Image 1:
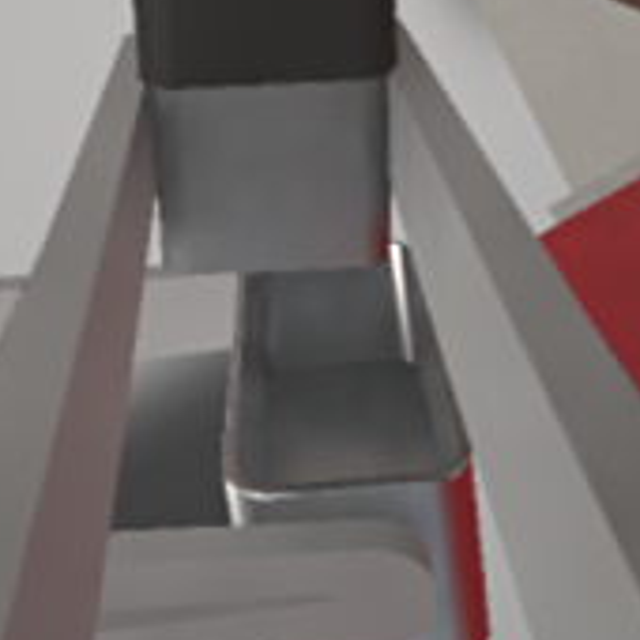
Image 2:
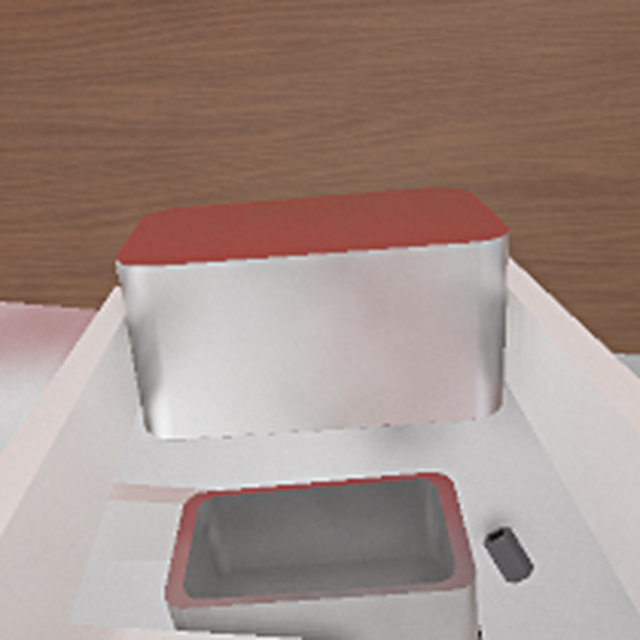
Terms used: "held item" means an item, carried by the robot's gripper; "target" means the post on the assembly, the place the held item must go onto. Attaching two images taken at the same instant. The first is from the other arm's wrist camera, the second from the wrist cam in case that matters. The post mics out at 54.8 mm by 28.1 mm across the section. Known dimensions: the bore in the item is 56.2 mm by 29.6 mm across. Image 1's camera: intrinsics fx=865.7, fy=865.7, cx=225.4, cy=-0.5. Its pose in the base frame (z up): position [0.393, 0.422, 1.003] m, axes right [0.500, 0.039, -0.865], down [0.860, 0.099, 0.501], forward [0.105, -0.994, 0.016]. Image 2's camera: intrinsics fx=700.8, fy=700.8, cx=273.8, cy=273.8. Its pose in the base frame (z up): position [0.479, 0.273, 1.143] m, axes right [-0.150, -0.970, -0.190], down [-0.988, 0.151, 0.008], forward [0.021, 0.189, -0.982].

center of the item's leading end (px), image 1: [333, 341]
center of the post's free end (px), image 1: [269, 183]
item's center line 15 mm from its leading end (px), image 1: [345, 421]
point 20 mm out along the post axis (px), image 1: [276, 308]
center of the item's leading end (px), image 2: [318, 380]
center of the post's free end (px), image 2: [315, 535]
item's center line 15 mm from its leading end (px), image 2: [313, 303]
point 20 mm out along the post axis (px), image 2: [301, 452]
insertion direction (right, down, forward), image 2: [0.15, 0.89, 0.43]
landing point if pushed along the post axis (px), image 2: [336, 498]
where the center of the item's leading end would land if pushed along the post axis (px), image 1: [327, 170]
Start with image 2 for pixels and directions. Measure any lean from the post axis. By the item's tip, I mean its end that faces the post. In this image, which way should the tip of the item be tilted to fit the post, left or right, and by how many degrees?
Right, 4 degrees
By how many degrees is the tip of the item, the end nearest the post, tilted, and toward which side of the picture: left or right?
4° to the left
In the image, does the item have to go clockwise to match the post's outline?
Yes.
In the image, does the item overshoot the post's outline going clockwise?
No.
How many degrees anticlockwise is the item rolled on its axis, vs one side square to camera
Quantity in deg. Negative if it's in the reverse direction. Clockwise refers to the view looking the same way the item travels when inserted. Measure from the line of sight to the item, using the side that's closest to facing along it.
1
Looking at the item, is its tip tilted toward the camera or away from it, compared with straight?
toward
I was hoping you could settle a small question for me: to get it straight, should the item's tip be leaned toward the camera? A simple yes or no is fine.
No
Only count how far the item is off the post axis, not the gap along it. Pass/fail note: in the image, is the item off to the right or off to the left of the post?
Off to the right
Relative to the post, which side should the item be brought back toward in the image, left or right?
Left
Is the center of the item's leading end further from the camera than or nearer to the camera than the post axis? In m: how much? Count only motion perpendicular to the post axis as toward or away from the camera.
further, 0.0084 m
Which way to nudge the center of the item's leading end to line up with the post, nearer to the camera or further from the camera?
nearer
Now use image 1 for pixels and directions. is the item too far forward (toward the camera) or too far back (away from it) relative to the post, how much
too far back, 4.7 mm
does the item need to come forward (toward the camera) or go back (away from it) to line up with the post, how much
forward, 4.7 mm
